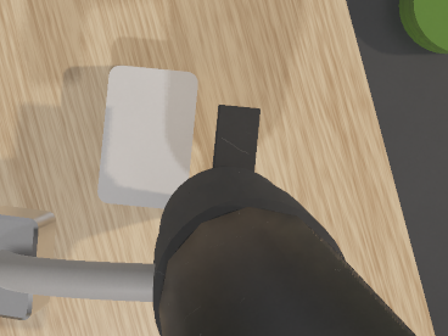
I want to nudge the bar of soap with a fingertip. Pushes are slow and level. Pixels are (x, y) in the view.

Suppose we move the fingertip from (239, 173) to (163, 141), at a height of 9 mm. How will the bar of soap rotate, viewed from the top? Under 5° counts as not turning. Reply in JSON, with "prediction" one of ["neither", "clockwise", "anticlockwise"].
{"prediction": "neither"}
